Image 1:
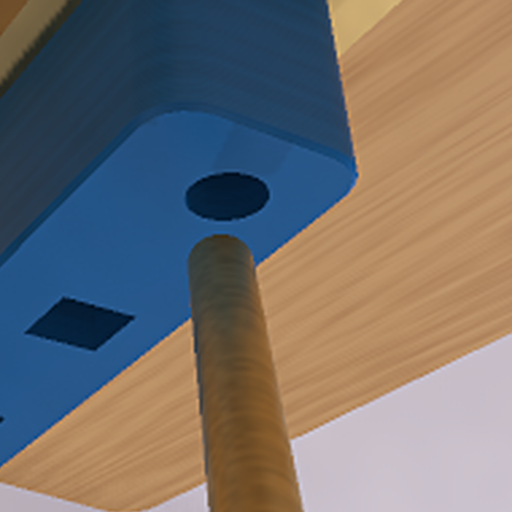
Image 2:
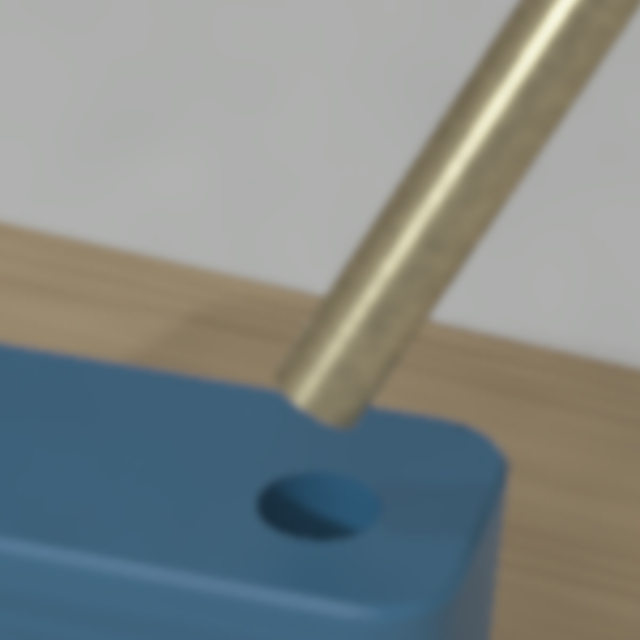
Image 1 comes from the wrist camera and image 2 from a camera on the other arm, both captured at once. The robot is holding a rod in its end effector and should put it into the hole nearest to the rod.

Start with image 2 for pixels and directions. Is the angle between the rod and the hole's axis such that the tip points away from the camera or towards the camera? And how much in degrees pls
Towards, 12 deg
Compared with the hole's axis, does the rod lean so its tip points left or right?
Left
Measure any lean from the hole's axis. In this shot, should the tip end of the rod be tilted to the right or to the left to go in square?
It should be tilted to the right.
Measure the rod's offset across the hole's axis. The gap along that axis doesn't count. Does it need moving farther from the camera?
No.
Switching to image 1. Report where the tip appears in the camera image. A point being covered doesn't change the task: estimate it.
(220, 264)
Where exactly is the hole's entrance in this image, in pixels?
(227, 197)
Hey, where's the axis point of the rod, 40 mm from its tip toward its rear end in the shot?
(252, 489)
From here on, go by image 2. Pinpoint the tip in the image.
(314, 399)
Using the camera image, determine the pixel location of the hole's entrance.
(318, 506)
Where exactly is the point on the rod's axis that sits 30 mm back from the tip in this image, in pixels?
(543, 56)
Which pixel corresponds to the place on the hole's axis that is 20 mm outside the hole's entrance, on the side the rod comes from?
(331, 274)
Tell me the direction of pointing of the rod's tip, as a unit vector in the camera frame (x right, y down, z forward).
[-0.50, 0.73, 0.45]
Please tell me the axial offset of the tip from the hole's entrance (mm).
8.8 mm
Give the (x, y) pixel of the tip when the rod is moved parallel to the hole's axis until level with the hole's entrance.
(308, 497)
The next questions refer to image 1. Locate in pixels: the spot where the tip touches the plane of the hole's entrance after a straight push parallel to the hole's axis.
(215, 199)
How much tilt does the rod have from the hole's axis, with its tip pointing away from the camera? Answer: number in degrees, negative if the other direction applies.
+32
